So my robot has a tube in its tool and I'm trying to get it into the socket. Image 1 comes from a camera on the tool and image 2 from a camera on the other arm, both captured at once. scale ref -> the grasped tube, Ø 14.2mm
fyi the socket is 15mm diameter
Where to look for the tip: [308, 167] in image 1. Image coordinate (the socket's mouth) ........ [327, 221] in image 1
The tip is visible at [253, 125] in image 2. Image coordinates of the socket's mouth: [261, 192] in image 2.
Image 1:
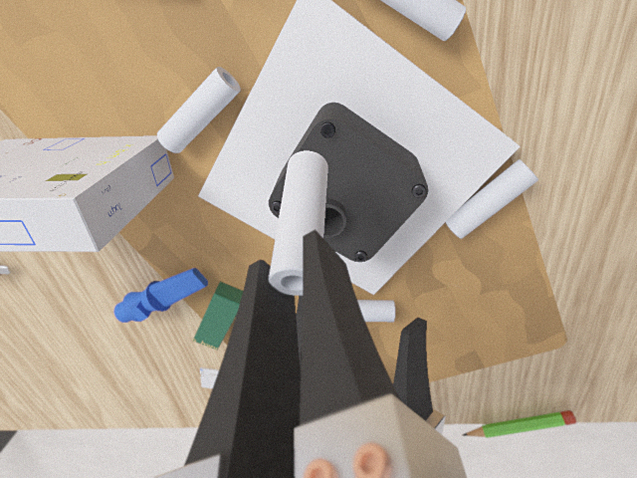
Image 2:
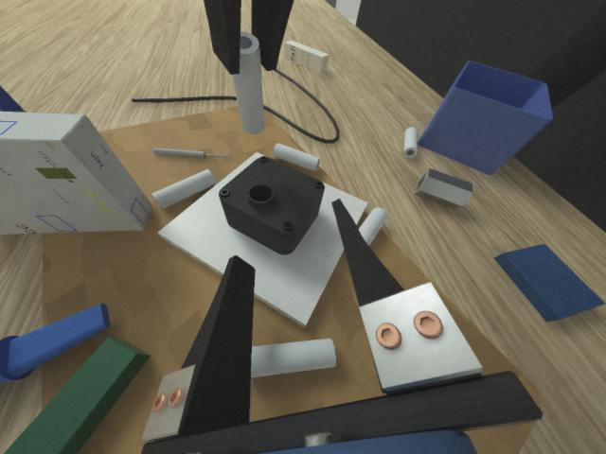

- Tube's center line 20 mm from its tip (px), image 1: [303, 208]
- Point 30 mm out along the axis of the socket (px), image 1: [322, 260]
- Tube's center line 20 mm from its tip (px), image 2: [249, 98]
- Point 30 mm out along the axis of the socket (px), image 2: [257, 152]
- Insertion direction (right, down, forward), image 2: [-0.10, 0.57, 0.81]
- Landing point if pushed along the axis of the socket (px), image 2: [256, 157]
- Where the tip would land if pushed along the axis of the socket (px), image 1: [314, 144]
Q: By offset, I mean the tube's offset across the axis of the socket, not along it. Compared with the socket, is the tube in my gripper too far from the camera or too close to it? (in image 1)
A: It's too close to the camera.
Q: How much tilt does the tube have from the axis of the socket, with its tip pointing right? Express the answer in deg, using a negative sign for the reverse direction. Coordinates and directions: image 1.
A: -4.4
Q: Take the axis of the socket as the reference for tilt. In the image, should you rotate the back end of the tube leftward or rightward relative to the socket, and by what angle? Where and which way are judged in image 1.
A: Leftward, 4.4°
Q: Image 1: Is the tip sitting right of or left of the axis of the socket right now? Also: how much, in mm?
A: 11.6 mm left
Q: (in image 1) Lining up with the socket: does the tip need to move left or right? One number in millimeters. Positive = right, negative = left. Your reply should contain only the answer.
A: 11.6
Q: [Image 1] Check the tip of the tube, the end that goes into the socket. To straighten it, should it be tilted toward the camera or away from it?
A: Away from it
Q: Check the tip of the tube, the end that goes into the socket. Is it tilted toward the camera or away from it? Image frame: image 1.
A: Toward the camera
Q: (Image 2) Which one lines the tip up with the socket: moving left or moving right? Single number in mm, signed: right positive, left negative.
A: 1.1
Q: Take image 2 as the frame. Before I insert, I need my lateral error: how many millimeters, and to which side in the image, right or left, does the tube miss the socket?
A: 1.1 mm, left
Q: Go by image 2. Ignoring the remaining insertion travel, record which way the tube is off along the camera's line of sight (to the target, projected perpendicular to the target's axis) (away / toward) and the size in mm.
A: Away, 36.6 mm
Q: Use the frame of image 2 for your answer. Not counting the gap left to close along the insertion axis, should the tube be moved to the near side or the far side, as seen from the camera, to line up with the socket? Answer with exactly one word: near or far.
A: near
